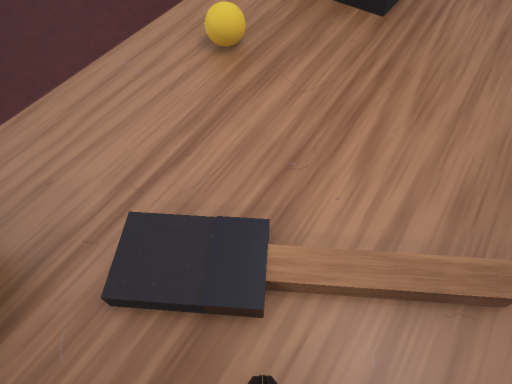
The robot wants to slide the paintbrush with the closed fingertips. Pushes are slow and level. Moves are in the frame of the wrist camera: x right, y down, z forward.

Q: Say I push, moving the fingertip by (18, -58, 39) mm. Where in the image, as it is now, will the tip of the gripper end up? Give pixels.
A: (295, 227)

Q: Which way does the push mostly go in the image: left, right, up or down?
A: up

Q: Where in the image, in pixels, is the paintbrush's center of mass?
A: (273, 267)

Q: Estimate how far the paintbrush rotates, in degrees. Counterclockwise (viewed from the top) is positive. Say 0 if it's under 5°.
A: 18

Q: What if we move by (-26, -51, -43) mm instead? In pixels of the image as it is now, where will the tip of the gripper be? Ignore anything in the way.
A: (170, 282)
